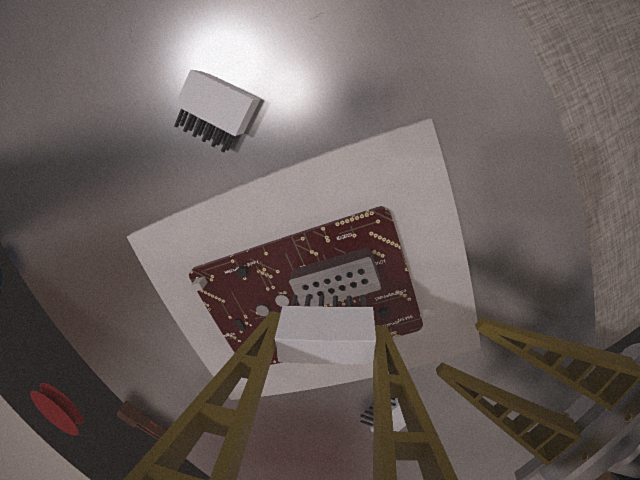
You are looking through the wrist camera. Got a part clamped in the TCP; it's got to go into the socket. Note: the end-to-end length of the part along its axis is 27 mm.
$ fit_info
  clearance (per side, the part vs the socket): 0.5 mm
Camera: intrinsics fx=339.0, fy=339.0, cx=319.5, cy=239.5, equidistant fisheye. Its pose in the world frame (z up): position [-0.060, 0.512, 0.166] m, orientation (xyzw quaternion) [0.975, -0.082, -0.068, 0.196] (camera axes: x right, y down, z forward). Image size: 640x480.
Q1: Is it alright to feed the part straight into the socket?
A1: No. Tilt the part's tail end 2 degrees left and 4 degrees to the near side, pivoting on its leading end. Twist it 20 degrees counterclockwise, as seen from its tail end. Move the part 1.4 mm right and 3.0 mm to the far side. Then guide it straight in.
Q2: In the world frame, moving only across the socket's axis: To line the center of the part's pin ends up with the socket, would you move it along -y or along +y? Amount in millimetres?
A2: -y, 3.3 mm
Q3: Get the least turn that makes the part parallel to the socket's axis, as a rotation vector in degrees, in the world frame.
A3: [-4, -1, 0]
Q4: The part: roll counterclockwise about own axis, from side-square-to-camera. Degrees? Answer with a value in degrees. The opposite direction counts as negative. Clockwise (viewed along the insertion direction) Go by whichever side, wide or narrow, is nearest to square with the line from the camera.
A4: 4
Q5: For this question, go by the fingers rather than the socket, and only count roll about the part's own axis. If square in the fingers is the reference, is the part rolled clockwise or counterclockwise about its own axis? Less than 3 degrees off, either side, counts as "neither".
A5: Counterclockwise
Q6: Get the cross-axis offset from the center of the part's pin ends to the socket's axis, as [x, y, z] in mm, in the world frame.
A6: [0.5, -3.3, 0.0]
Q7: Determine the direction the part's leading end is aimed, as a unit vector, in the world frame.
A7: [-0.02, 0.08, -1.00]
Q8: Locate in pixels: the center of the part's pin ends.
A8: (328, 302)
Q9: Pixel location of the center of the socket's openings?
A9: (334, 285)
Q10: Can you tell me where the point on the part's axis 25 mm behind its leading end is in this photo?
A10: (325, 349)
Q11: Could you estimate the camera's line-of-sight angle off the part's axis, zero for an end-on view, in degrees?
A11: 38 degrees
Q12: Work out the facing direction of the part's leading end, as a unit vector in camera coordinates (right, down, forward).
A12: [0.06, -0.46, 0.89]
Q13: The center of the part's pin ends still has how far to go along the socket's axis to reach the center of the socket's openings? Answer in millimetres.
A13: 18.4 mm
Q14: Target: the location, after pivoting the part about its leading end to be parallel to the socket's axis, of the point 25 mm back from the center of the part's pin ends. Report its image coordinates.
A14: (322, 345)
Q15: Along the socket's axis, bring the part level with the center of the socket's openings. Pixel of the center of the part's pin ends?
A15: (332, 278)
